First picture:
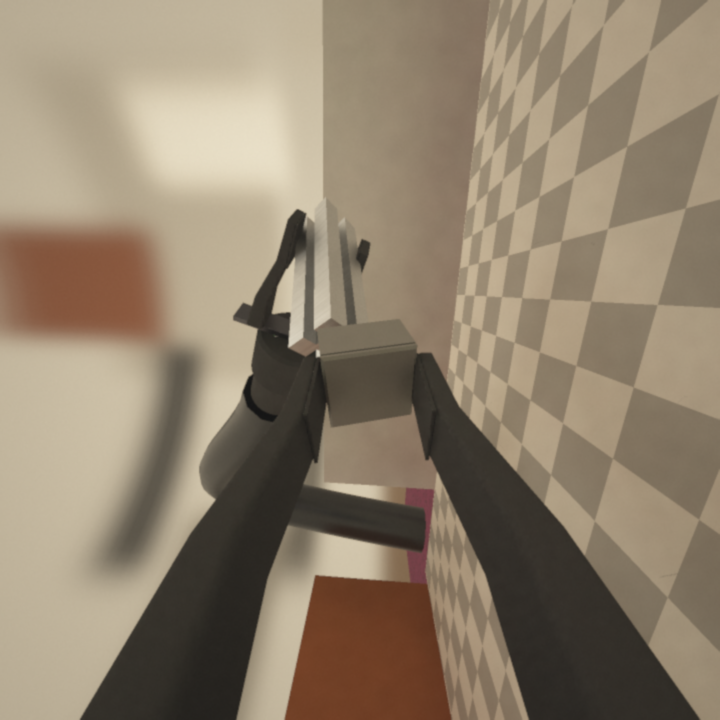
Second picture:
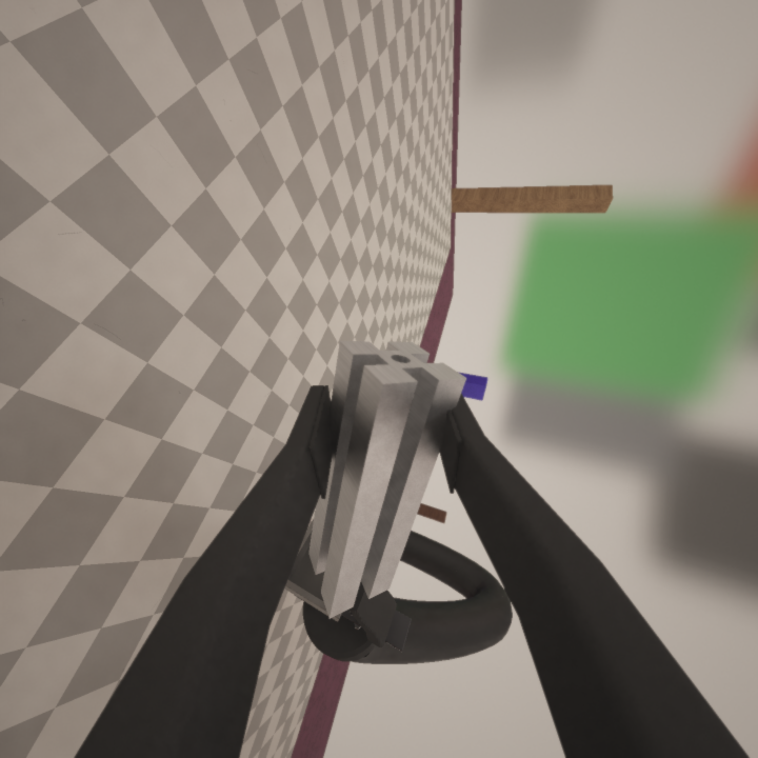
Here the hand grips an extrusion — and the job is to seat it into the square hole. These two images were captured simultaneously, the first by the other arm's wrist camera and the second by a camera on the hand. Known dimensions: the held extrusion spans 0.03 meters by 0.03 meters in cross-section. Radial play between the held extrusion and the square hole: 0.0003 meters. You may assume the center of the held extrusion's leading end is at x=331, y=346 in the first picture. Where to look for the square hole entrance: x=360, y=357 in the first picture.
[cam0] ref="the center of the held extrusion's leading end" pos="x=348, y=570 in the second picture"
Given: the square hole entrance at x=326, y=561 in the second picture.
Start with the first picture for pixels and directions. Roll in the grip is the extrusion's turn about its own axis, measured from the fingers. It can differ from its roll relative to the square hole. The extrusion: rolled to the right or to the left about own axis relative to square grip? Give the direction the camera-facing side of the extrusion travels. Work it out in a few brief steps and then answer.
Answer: Across its leading end, its midline runs from x=311, y=359 to x=352, y=332
Square in the fingers, that would run from x=323, y=362 to x=340, y=327
So it's rolled about 28° to the right
=> right
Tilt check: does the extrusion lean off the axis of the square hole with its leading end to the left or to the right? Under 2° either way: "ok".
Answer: left
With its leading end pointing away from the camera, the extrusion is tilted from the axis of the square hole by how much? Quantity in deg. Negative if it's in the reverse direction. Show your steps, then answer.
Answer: Leading end at x=331, y=346
50 mm back along its center line: x=328, y=282
If it were straight, that would be at x=324, y=308
The difference has a component of 26.3 px nearer to the camera
At about 1.52 px/mm, that's 26.3 / 1.52 = 17.3 mm
Its back end leans asin(17.3 / 50) = 20° that way, so its leading end points further from the camera
=> +20
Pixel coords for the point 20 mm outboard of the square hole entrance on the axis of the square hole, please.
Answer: x=353, y=337
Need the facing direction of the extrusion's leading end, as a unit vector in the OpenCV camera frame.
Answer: [0.09, 0.82, -0.57]
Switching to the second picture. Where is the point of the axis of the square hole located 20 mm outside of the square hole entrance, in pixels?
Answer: x=326, y=552
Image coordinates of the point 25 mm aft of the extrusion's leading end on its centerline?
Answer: x=356, y=537
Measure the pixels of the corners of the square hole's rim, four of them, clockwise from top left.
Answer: x=317, y=520, x=364, y=546, x=337, y=609, x=284, y=577
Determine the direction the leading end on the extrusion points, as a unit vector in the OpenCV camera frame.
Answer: [-0.20, 0.88, 0.42]
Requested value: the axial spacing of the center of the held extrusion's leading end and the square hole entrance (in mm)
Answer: 15.5
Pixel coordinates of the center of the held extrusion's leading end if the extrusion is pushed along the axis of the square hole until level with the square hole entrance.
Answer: x=346, y=575
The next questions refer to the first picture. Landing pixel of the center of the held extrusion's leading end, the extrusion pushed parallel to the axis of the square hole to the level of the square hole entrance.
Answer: x=333, y=363
